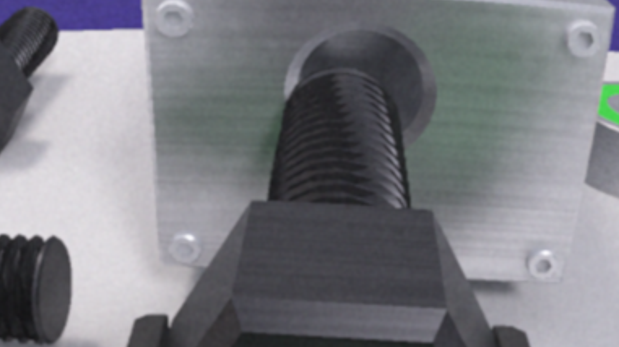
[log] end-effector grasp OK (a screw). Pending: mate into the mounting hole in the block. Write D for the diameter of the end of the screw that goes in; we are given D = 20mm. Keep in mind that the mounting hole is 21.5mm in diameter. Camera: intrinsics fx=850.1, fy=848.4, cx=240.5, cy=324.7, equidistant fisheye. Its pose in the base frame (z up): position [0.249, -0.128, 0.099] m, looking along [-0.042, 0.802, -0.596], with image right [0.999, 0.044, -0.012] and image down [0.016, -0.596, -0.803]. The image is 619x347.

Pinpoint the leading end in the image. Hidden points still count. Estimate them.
[340, 119]
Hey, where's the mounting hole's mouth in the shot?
[360, 94]
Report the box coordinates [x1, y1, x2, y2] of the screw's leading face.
[287, 69, 394, 167]
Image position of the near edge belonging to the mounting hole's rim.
[356, 33]
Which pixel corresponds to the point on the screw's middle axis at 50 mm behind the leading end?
[335, 289]
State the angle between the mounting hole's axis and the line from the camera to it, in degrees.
21 degrees
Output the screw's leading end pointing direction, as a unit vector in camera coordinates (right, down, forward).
[0.11, -0.60, 0.79]
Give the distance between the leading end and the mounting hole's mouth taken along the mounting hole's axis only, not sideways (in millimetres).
1.9 mm
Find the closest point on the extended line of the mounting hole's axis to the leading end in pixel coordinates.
[361, 98]
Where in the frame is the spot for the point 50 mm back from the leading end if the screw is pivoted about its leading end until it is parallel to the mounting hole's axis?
[345, 285]
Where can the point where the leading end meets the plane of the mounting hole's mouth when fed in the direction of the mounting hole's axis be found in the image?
[340, 115]
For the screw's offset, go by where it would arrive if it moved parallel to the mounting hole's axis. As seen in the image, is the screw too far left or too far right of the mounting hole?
Too far left
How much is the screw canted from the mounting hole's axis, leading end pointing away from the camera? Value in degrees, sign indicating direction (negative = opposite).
-1
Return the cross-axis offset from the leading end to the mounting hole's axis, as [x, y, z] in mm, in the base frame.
[3.2, -0.1, 4.0]
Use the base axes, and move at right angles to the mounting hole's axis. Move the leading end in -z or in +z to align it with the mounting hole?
+z
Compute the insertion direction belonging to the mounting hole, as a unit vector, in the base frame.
[0.05, 1.00, 0.00]
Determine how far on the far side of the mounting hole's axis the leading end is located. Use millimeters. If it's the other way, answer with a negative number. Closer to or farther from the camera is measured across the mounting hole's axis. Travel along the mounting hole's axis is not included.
3.6
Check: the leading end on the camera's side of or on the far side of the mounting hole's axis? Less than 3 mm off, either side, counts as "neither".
far side
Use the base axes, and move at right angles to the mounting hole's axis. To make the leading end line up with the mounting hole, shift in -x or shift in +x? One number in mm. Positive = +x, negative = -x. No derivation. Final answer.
3.2
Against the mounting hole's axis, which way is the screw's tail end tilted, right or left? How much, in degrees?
left, 1 degree
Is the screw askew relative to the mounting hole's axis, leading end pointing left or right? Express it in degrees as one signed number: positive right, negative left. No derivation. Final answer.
1
